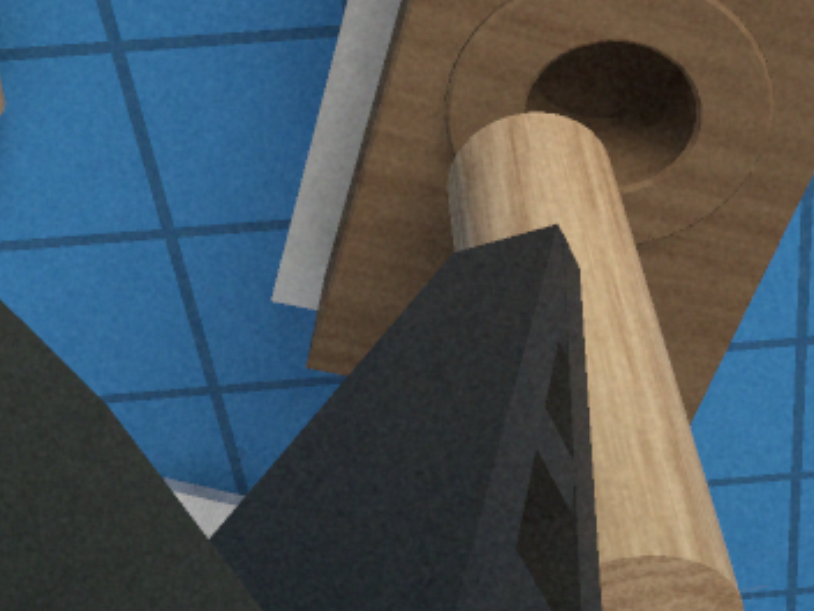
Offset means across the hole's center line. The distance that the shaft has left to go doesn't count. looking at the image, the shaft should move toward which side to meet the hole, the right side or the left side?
the right side
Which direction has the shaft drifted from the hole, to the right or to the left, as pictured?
It has drifted to the left.
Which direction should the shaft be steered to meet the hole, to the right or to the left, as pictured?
It should be steered to the right.
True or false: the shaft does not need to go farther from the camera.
True
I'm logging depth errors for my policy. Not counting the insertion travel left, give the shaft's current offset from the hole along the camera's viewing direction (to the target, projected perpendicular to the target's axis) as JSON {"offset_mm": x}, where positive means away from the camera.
{"offset_mm": 2.4}
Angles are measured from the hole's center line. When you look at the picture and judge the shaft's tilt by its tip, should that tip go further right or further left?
The tip should go further right.
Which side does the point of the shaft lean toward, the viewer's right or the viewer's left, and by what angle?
The viewer's left, 6°
